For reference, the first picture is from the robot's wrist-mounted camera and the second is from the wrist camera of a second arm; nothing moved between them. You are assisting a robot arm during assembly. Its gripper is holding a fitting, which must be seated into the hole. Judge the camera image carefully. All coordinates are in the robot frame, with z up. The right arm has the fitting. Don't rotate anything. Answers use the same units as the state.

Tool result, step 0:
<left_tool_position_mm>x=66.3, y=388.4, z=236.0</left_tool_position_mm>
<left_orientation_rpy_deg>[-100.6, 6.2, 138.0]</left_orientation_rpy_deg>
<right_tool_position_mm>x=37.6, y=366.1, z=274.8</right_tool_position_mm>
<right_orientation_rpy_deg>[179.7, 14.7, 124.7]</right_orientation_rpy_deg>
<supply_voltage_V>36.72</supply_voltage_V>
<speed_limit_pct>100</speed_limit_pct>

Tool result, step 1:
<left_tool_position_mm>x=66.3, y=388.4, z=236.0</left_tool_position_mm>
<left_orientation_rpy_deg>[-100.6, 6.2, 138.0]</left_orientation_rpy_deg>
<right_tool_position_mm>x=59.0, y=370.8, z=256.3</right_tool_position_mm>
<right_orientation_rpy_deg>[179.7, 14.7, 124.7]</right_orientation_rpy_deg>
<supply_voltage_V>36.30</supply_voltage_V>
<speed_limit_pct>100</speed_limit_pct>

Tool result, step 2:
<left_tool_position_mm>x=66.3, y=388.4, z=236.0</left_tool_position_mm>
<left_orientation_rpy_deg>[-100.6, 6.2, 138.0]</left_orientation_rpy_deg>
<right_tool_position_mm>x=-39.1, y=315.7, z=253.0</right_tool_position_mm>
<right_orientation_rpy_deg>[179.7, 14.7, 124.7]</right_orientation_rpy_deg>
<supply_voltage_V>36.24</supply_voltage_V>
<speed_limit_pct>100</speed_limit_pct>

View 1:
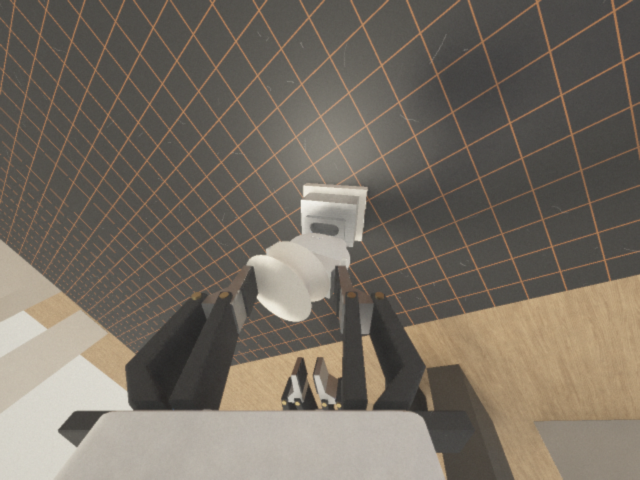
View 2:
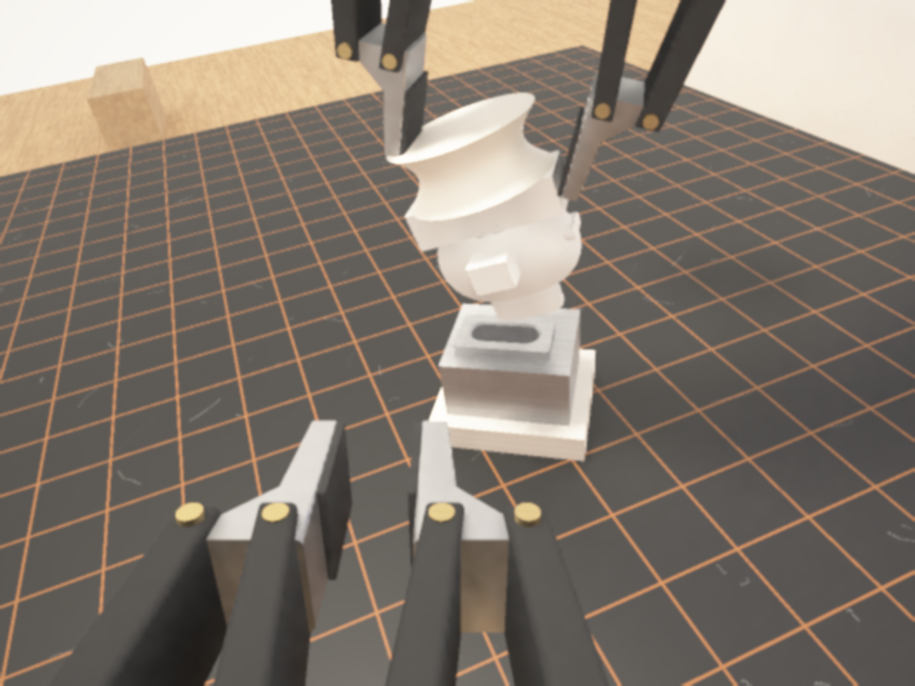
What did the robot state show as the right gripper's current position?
x=-39.1, y=315.7, z=253.0
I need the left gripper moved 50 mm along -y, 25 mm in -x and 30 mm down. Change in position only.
x=-25.0, y=-50.0, z=-30.0
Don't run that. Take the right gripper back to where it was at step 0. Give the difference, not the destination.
x=76.7, y=50.4, z=21.8
